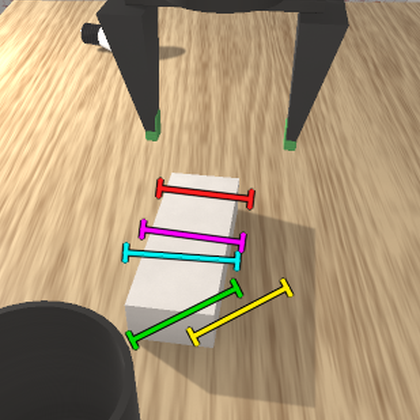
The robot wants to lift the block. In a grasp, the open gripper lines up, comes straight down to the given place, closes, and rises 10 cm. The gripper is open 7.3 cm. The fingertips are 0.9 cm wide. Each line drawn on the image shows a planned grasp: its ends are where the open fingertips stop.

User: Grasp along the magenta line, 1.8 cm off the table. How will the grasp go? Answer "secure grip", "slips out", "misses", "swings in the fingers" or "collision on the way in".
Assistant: secure grip
